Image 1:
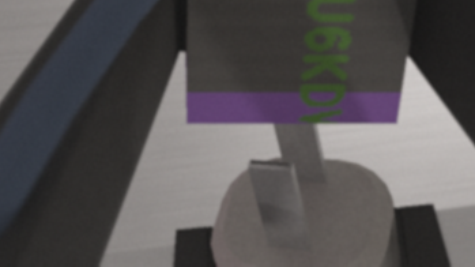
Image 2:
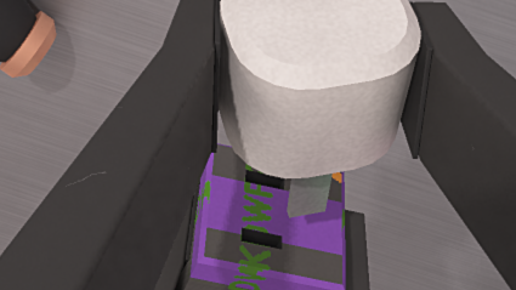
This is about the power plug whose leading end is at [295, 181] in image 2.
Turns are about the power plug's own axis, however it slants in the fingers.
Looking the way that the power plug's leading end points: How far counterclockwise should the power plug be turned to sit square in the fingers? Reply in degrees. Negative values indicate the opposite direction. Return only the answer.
-14
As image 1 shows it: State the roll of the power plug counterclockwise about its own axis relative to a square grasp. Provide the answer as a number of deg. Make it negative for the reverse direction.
-14
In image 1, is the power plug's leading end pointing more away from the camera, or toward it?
Toward
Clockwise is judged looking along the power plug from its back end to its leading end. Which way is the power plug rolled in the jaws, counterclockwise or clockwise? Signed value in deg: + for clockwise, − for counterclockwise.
-14
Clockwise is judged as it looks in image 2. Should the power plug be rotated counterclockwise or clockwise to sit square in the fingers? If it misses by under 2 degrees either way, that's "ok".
Clockwise
